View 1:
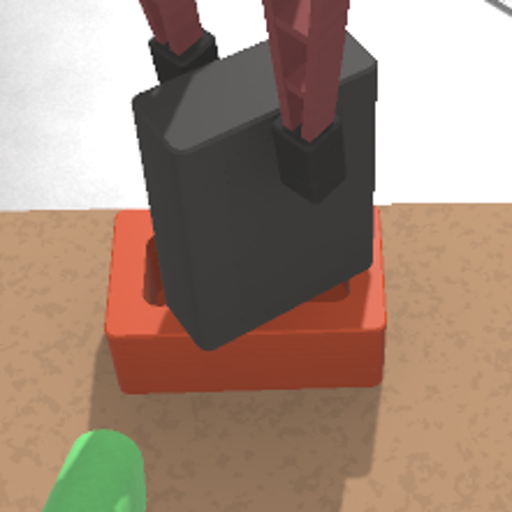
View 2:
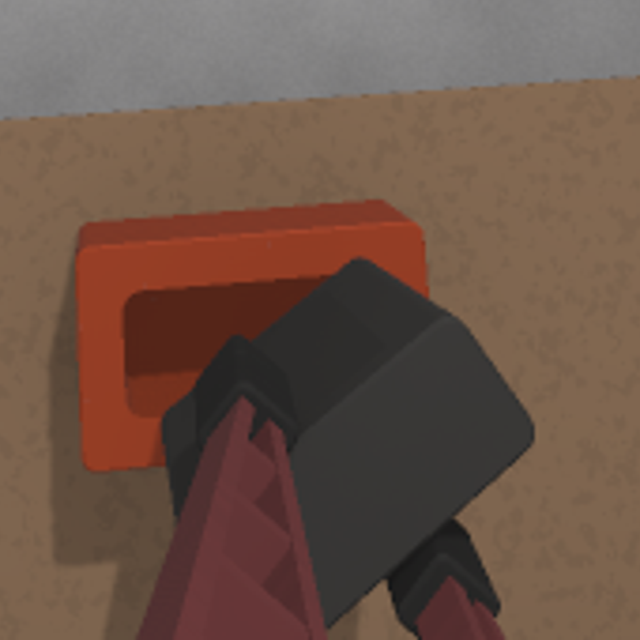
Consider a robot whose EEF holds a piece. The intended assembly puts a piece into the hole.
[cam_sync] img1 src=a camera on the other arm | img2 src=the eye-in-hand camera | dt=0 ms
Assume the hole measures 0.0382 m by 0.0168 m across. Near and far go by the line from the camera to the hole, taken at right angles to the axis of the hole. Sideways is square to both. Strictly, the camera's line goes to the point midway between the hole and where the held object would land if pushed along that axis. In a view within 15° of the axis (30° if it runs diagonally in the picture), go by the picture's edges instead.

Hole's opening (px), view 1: [247, 267]
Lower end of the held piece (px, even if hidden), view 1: [271, 282]
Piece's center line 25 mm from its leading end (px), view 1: [264, 190]
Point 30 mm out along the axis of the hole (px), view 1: [238, 164]
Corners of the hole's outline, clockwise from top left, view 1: [147, 233], [347, 229], [351, 301], [141, 306]
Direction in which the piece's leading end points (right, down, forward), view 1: [-0.04, 0.66, 0.75]
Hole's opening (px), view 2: [257, 343]
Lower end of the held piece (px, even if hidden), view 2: [293, 381]
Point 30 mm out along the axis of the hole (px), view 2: [289, 411]
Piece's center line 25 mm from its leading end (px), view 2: [322, 426]
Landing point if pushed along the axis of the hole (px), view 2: [291, 377]
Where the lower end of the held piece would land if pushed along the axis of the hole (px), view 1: [271, 287]
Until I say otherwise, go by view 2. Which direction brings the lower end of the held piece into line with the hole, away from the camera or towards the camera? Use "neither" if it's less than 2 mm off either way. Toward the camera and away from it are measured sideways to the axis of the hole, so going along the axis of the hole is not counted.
Towards
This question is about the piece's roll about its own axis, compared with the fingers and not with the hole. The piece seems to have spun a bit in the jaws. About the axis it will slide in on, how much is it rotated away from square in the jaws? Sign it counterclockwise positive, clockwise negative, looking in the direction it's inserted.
-15°
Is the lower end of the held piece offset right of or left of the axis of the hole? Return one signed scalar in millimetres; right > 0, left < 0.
+2
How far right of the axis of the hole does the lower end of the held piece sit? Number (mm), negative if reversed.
+2
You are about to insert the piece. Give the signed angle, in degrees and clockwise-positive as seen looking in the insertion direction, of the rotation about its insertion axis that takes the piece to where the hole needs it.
+32°
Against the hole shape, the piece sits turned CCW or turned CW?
CCW
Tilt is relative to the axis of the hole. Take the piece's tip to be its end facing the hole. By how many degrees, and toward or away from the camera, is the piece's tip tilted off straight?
4 degrees, away from the camera.
